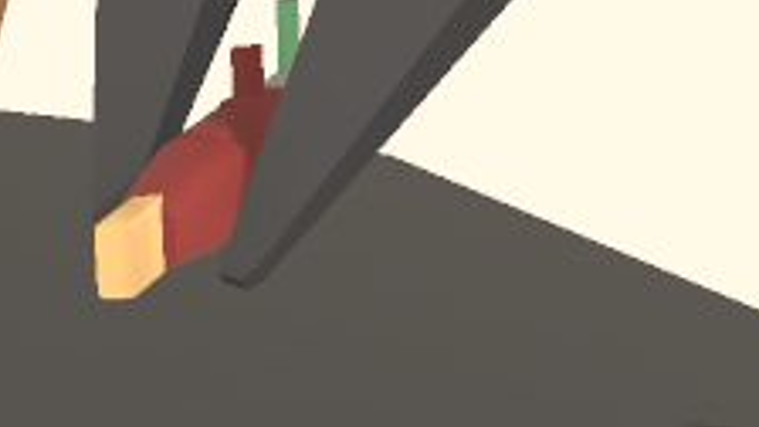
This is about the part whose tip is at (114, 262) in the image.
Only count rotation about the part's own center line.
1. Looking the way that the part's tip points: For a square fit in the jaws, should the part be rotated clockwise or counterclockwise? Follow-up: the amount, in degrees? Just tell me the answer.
Counterclockwise, 19 deg

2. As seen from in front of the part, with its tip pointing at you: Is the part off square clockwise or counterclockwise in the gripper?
Counterclockwise

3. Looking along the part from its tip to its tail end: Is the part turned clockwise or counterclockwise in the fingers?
Counterclockwise

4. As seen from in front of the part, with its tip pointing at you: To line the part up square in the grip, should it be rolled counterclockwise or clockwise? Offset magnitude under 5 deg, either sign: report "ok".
Clockwise
